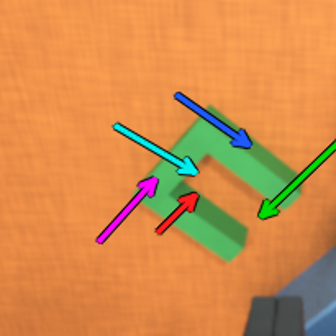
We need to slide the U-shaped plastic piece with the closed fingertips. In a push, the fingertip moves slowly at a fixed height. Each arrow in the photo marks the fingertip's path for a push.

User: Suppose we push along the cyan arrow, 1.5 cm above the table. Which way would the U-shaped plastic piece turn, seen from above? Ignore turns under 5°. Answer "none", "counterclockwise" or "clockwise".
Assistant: none
